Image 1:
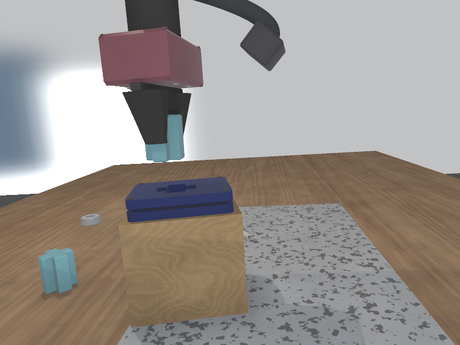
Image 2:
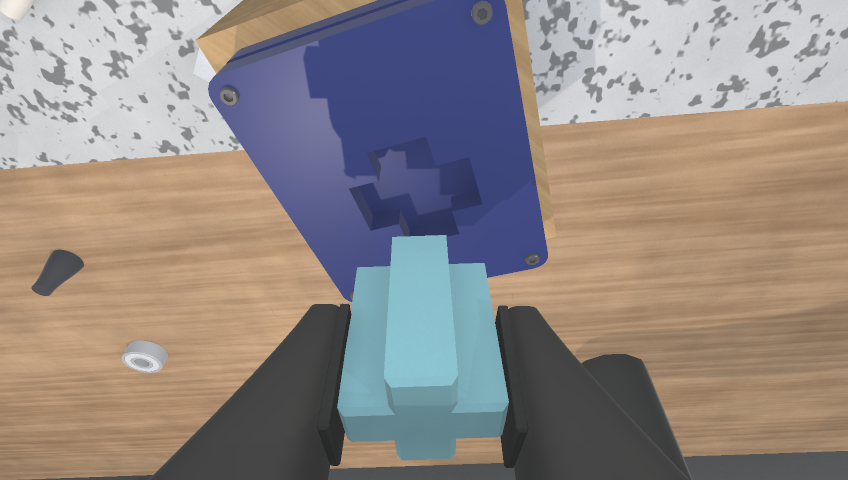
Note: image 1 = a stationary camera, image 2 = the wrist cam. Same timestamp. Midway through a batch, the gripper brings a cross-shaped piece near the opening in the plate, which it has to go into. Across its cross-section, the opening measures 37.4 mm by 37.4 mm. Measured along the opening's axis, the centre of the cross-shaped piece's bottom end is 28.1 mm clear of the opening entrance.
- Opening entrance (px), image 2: (416, 196)
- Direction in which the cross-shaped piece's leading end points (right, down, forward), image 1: [0.04, 0.98, 0.20]
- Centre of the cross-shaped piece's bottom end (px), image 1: (165, 159)
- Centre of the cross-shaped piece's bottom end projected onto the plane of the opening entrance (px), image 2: (422, 213)
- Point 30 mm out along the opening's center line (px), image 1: (173, 156)

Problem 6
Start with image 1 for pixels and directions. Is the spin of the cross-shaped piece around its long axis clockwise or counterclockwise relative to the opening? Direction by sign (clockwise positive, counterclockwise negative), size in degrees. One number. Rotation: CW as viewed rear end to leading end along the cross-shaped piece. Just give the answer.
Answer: 15

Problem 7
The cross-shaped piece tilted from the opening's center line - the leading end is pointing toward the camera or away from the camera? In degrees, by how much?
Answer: Away, 2 deg
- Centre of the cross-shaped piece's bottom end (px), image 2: (421, 279)

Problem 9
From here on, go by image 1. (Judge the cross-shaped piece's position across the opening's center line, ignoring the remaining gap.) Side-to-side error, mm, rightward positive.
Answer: -6.9 mm
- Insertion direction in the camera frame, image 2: [0.01, -0.67, 0.74]
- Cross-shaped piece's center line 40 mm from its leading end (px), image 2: (424, 424)
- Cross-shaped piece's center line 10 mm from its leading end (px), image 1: (164, 148)

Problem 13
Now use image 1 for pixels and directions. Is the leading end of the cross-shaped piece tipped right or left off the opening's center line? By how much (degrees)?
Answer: Left, 1 deg
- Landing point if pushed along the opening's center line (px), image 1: (168, 188)

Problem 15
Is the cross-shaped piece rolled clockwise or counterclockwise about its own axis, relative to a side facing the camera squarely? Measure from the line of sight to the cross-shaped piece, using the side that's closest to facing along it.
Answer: Clockwise
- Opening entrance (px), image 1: (176, 188)
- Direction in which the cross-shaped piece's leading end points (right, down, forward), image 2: [-0.02, -0.66, 0.76]
